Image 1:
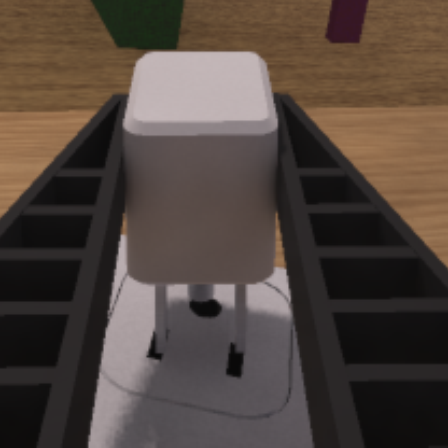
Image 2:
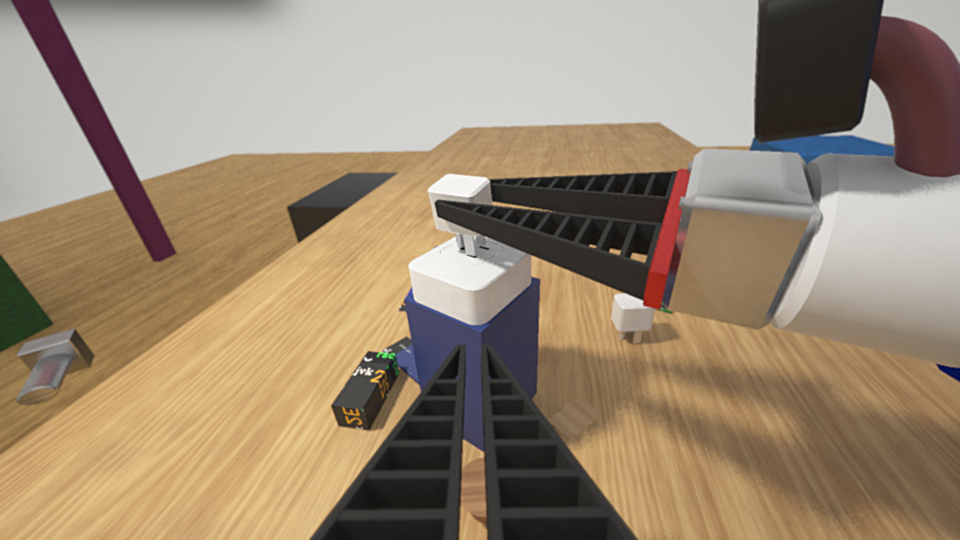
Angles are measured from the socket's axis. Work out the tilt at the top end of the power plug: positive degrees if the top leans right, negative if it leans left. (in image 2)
-4.3°
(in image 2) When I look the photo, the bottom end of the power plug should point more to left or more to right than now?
left
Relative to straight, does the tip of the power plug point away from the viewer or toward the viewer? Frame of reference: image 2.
away
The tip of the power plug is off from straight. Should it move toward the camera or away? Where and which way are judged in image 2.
toward
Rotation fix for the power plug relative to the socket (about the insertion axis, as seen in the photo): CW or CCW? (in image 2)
CW
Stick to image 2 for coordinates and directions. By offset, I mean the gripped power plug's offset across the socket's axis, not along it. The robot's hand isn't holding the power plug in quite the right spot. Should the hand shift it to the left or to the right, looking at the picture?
It should shift it to the right.
